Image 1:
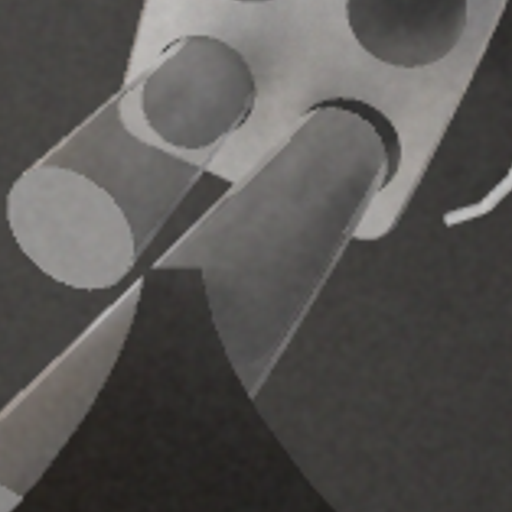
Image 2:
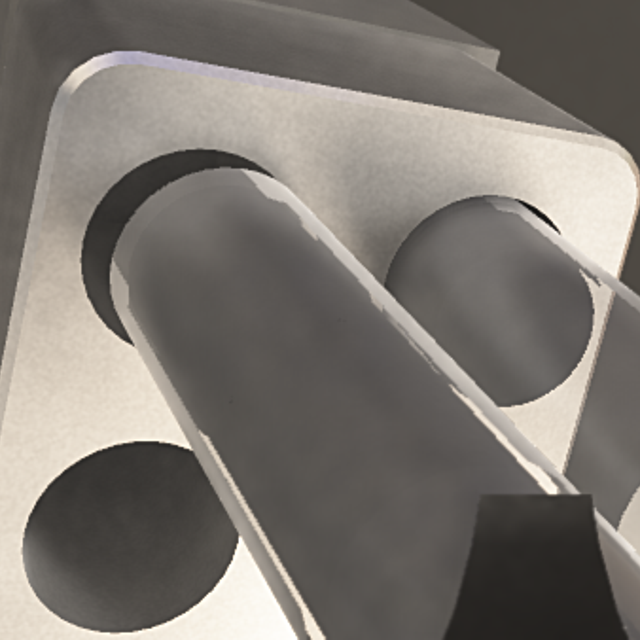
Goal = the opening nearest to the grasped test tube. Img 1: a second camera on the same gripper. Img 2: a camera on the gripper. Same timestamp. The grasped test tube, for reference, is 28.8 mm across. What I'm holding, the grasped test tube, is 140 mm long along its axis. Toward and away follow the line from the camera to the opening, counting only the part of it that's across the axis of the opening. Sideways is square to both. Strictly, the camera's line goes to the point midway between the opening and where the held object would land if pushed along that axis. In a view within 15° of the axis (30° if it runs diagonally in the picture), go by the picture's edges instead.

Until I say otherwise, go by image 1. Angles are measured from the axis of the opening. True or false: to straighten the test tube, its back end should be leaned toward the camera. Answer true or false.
false
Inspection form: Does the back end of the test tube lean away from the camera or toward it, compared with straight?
The back end leans 3° toward the camera.
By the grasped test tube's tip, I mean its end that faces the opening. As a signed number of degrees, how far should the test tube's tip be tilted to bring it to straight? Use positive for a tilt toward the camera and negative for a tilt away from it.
+3°
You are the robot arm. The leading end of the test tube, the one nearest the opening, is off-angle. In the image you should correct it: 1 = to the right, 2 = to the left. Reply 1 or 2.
2
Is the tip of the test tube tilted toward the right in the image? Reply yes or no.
yes
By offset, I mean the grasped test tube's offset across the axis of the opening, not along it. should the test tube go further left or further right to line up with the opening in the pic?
further right
